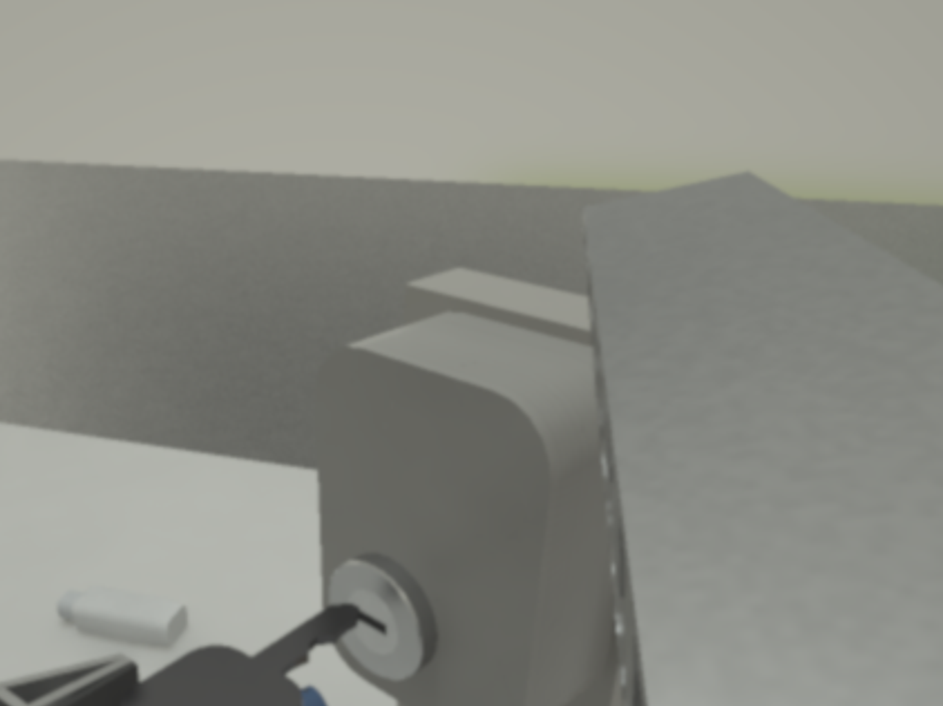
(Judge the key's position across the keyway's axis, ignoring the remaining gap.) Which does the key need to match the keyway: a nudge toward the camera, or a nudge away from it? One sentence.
It needs a nudge away from the camera.
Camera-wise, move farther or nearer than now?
Farther
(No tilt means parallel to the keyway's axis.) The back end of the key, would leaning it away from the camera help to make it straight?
Yes
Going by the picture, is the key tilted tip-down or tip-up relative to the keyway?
tip-up
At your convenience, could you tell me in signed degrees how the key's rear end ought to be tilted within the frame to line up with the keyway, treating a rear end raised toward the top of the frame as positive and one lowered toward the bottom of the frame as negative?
+4°
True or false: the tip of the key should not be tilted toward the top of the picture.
True
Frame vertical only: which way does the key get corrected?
Toward the bottom
